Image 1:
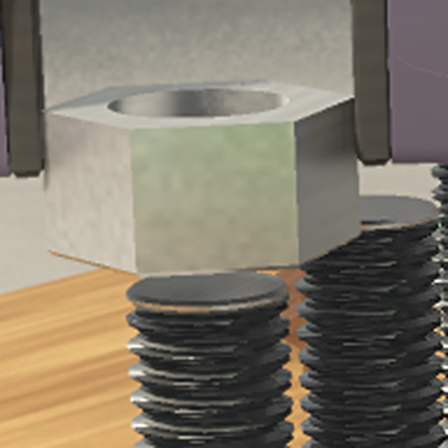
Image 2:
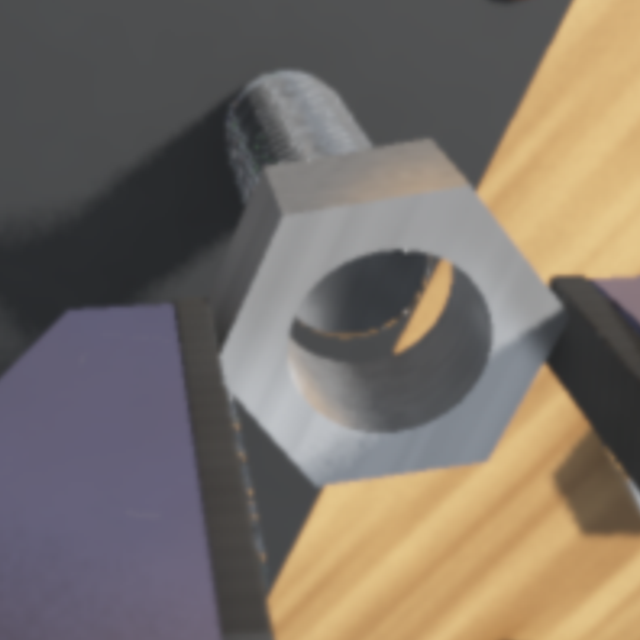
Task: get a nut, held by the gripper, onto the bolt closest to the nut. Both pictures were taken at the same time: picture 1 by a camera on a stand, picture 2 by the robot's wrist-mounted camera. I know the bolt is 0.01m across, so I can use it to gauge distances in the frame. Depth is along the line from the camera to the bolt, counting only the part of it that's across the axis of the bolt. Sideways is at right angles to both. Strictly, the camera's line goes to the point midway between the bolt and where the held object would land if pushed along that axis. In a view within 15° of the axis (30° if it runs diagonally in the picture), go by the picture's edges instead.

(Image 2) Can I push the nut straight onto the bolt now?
Yes. It's lined up and straight, so push it straight on.
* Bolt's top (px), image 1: [206, 284]
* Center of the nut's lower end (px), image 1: [205, 247]
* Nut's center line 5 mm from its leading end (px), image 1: [201, 162]
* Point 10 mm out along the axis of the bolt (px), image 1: [199, 116]
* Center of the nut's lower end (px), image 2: [359, 281]
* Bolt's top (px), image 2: [351, 267]
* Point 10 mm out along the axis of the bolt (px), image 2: [386, 338]
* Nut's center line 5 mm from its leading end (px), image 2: [376, 316]
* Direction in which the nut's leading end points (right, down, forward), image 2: [0.02, -0.40, 0.92]
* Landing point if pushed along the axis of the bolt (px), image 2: [352, 266]
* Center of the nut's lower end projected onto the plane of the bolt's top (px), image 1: [206, 284]
